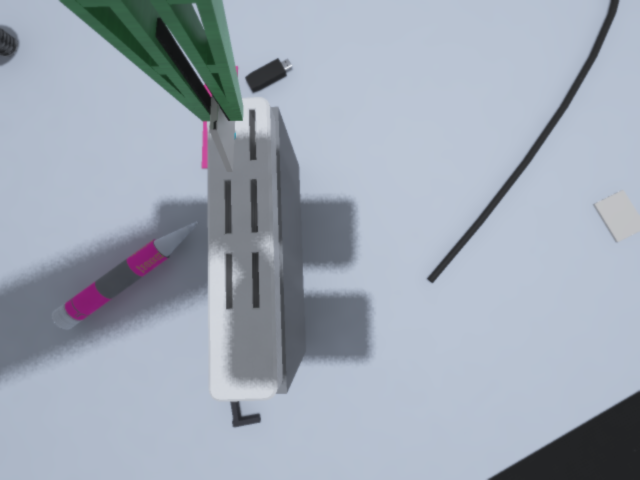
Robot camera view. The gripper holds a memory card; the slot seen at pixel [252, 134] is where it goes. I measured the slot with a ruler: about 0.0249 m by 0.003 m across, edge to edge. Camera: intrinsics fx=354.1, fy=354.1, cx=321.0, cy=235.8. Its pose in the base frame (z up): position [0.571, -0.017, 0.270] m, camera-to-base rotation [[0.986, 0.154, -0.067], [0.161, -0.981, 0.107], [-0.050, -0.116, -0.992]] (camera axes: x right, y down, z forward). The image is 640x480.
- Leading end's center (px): (231, 141)
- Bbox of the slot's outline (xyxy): [248, 108, 256, 160]
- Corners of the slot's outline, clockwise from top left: (248, 109), (254, 108), (256, 159), (249, 160)
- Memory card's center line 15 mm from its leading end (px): (225, 120)
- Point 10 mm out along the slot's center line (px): (246, 125)
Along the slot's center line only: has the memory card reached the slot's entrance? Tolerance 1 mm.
No
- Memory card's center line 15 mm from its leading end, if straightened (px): (217, 123)
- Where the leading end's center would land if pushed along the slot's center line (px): (253, 169)
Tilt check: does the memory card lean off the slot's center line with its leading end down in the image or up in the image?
Down
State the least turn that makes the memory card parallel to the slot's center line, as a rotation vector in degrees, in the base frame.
[5, -8, 0]
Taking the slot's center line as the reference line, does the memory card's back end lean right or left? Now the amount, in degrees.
9° right
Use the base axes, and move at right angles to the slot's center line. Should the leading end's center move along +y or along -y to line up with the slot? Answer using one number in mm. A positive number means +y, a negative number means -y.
16.7
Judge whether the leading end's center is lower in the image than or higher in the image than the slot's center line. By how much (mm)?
17.1 mm lower
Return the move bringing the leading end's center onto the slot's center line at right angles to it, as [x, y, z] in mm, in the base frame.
[-3.9, 16.7, 0.0]
